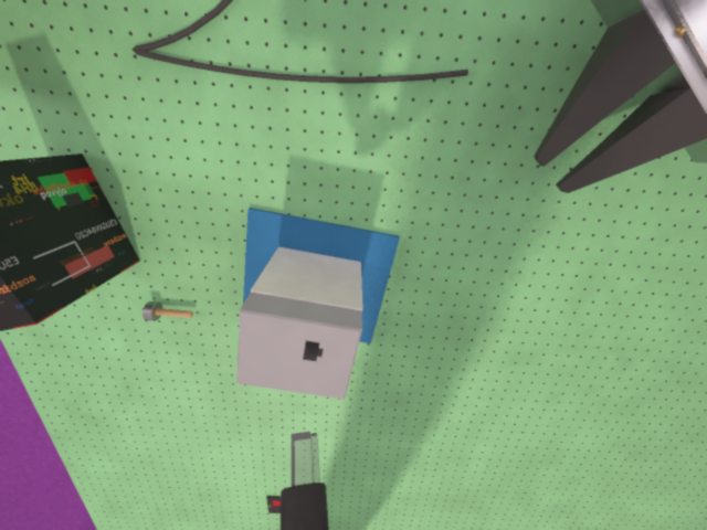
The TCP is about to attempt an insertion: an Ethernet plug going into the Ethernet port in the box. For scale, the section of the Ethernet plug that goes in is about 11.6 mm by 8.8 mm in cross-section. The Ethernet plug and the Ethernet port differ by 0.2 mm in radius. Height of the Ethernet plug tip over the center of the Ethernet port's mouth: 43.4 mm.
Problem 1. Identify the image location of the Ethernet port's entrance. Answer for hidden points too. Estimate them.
[311, 351]

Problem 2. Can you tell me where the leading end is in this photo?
[302, 436]

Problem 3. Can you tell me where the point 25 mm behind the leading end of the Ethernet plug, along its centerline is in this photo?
[304, 526]

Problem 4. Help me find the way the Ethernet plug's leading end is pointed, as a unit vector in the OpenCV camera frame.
[-0.14, -0.75, 0.65]

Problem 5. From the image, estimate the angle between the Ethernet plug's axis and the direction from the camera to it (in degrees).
77.5°

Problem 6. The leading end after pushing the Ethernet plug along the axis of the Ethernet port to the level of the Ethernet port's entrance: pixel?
[316, 354]

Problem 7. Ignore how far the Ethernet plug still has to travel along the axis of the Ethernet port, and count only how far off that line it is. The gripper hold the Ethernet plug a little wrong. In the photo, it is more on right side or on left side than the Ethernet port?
Right side

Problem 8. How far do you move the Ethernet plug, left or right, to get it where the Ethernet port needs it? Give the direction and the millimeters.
3 mm left

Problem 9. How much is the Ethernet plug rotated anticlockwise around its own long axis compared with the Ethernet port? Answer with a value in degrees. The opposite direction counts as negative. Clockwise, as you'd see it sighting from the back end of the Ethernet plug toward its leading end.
10.6

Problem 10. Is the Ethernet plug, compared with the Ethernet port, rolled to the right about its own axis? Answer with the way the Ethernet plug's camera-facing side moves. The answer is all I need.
no

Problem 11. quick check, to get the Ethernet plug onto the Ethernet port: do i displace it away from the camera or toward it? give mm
toward the camera, 2 mm

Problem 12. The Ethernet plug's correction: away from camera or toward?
Toward the camera.

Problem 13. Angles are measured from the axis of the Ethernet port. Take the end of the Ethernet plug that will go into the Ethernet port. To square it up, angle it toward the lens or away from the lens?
Away from the lens
